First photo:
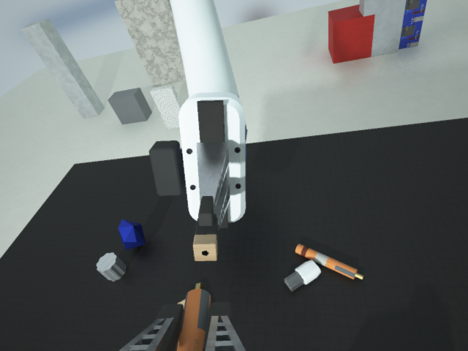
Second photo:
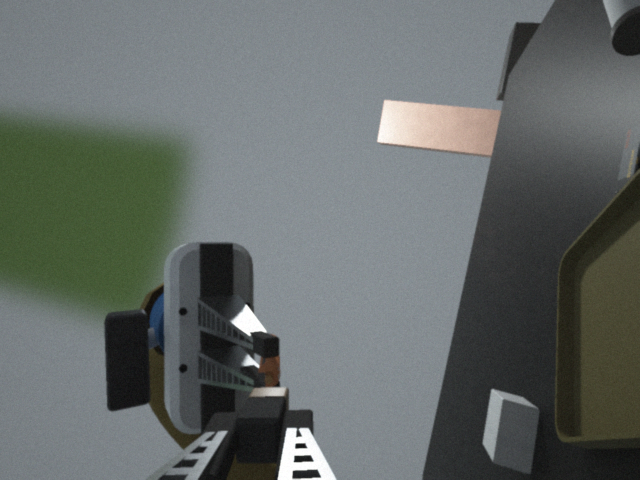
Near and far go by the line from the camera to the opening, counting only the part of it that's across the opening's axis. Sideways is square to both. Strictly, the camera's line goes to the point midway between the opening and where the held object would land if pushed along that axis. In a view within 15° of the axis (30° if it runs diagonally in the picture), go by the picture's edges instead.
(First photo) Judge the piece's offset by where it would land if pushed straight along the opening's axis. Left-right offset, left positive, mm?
1 mm
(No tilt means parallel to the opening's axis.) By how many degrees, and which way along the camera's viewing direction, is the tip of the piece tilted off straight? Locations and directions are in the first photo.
8° away from the camera
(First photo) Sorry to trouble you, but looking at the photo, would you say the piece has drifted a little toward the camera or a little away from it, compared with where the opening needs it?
toward
